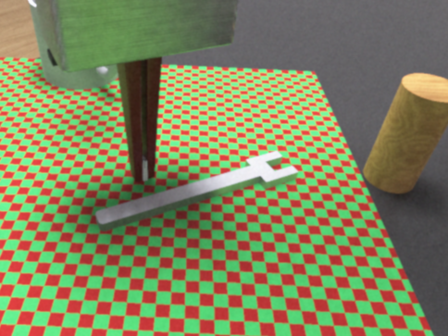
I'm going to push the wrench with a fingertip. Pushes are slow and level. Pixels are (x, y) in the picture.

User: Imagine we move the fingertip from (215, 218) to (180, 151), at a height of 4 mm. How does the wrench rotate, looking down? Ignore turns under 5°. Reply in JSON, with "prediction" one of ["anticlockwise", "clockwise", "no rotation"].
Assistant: {"prediction": "clockwise"}
